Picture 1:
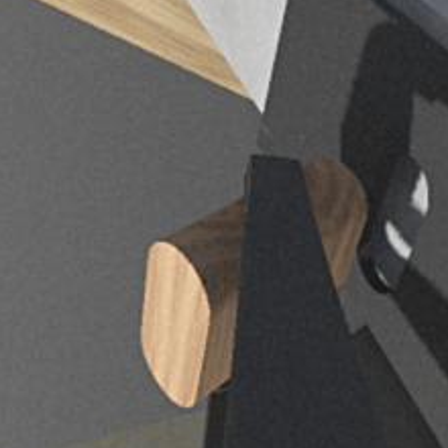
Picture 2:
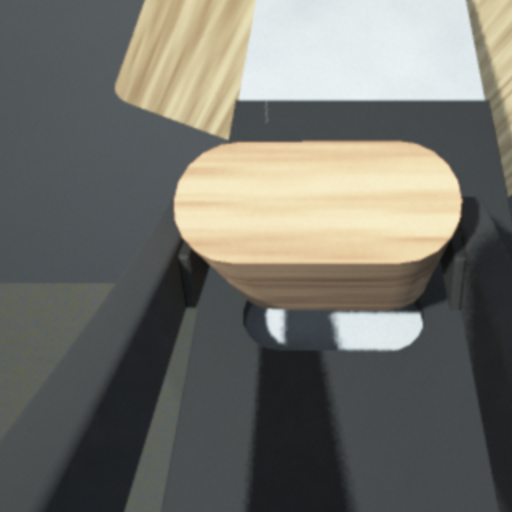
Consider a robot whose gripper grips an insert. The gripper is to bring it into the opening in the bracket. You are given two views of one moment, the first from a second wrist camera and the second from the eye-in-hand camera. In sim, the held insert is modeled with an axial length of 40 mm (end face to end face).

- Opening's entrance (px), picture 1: (388, 224)
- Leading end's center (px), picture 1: (323, 231)
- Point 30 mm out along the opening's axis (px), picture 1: (262, 245)
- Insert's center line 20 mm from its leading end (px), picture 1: (255, 274)
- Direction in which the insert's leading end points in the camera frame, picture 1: [0.74, -0.27, 0.61]
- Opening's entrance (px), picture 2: (333, 313)
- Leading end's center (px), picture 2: (331, 266)
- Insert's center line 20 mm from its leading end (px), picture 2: (325, 239)
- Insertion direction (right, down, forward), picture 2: [0.02, 0.65, 0.76]
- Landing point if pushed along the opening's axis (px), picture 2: (333, 308)
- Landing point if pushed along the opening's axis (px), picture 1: (386, 220)
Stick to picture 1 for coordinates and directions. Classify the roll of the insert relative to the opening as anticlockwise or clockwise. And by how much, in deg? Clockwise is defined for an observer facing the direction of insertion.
0°
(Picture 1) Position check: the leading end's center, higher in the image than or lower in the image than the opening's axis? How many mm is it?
Higher, 0.8 mm
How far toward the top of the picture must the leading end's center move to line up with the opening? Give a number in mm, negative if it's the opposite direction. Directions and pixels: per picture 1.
-0.8
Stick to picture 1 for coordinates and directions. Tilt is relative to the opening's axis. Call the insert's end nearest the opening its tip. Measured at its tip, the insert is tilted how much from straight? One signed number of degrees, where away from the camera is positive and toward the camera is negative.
+14°
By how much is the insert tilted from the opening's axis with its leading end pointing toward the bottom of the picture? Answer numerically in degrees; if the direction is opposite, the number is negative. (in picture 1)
-17
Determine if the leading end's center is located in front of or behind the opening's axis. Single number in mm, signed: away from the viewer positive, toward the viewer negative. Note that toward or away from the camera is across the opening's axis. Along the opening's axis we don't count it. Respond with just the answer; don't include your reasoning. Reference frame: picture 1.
0.7
